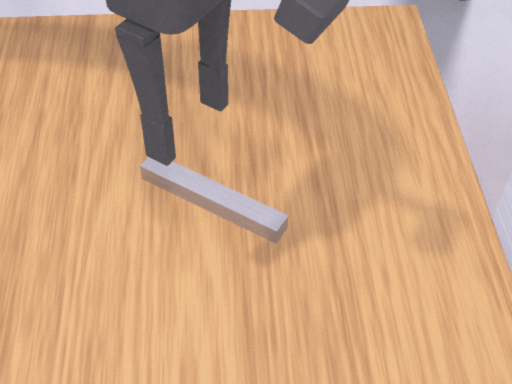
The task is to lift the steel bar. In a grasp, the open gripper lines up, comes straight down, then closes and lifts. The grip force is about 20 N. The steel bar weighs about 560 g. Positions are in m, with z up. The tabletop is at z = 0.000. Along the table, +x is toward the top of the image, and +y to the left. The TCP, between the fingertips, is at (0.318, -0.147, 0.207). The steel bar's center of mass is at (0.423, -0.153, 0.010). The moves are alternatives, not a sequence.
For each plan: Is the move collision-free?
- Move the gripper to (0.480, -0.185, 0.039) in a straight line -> Yes.
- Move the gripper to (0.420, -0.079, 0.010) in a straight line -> No.
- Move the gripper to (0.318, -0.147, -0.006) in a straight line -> No.
